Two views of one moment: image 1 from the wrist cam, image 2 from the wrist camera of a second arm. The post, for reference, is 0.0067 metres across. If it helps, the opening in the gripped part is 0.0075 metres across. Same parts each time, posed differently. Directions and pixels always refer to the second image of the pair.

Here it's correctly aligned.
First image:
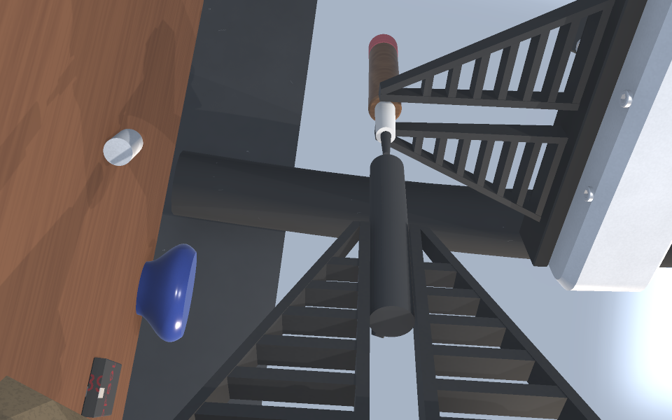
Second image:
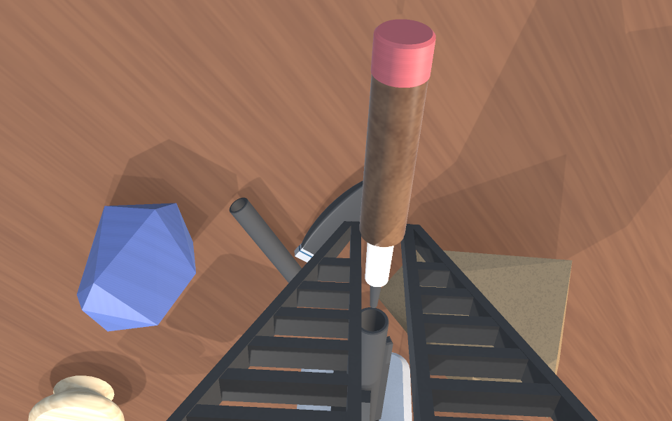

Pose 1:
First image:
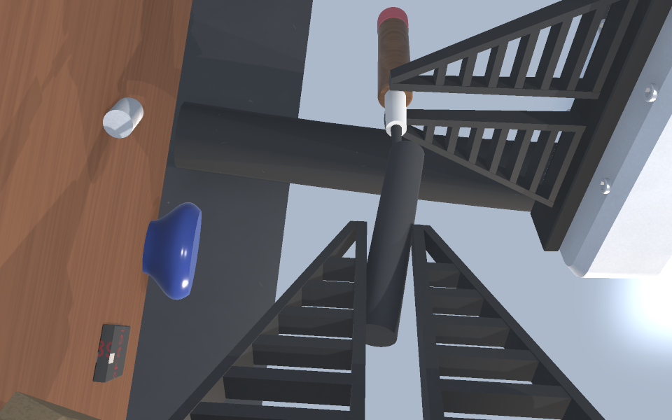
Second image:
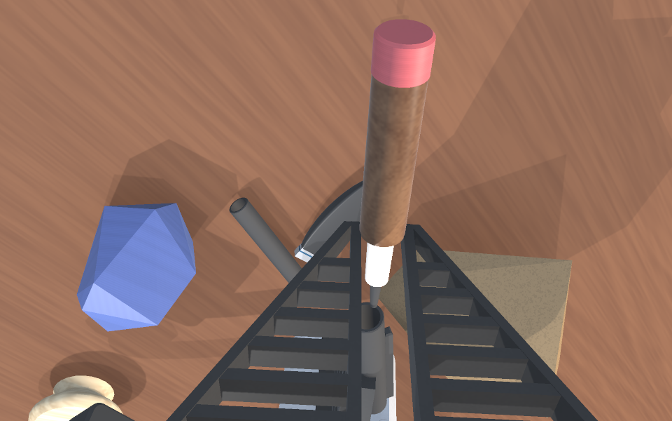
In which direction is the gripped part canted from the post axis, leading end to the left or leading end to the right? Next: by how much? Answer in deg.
left, 5 deg
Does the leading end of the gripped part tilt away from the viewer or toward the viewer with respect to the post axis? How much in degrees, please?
toward, 9 deg
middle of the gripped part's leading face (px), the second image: (366, 316)
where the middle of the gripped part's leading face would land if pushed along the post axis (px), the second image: (367, 312)
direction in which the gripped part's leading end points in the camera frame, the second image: [-0.08, -0.63, -0.77]
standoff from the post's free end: 2 mm

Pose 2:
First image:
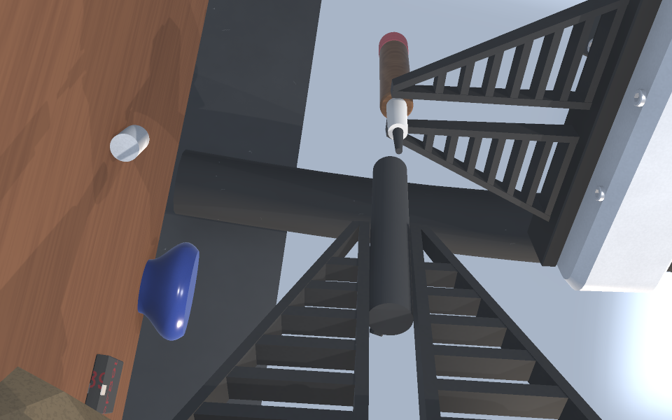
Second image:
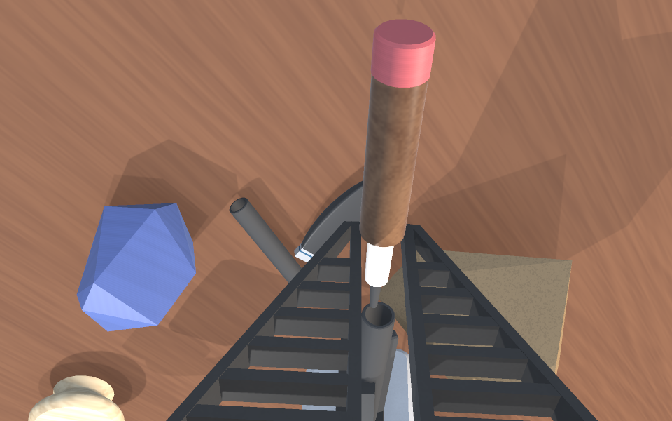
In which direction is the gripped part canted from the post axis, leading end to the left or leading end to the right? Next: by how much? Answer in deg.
right, 1 deg
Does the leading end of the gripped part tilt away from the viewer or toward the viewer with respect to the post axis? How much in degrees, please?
toward, 1 deg
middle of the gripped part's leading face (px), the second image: (378, 314)
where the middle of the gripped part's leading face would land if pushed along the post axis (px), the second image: (380, 298)
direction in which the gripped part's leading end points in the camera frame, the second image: [0.05, -0.72, -0.69]
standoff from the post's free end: 7 mm
